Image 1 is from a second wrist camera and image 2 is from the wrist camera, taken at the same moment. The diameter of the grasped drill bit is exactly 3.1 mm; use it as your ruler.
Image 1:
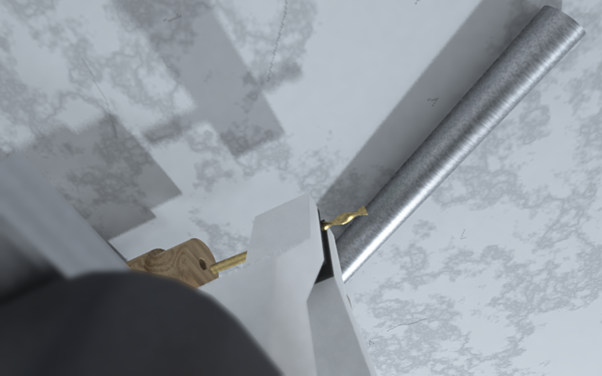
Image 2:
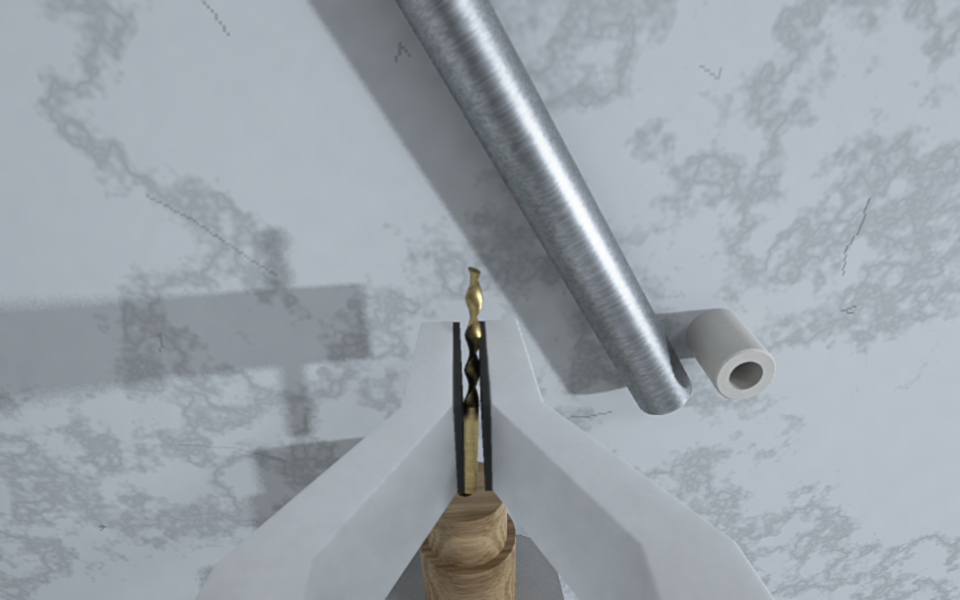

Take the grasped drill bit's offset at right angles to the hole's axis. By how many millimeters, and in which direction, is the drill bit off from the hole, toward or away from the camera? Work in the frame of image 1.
2.5 mm toward the camera
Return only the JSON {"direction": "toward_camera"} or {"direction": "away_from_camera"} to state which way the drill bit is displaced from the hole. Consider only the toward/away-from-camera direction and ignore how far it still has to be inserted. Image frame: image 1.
{"direction": "toward_camera"}
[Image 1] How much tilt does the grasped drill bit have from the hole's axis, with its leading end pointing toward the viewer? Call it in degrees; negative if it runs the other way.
2
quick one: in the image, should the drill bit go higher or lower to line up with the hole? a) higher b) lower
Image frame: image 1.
a
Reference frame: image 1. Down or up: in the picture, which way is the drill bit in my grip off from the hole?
down
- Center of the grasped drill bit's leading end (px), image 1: [211, 269]
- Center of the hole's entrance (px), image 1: [203, 264]
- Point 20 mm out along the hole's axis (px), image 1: [256, 240]
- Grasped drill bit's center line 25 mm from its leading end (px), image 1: [283, 241]
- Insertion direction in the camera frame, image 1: [-0.89, 0.41, 0.20]
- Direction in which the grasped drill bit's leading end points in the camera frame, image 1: [-0.91, 0.37, 0.17]
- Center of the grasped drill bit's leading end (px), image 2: [469, 489]
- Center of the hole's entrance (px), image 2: [465, 489]
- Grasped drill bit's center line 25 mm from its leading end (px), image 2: [471, 394]
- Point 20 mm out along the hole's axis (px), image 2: [461, 417]
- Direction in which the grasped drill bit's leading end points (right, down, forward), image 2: [-0.02, 0.88, 0.48]
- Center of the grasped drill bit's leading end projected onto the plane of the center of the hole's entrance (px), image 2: [470, 501]
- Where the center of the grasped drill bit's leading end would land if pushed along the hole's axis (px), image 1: [202, 273]
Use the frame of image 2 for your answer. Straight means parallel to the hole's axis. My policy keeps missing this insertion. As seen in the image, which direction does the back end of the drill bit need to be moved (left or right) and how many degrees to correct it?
Left, 3 degrees
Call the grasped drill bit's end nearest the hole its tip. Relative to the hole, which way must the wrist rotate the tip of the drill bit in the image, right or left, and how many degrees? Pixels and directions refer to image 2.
Right, 3 degrees
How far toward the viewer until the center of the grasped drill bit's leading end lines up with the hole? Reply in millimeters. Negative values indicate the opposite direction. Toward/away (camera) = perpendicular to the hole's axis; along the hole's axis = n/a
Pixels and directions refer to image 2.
-3.6
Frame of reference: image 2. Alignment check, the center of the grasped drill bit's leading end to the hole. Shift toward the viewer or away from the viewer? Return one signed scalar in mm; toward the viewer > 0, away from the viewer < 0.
-3.6
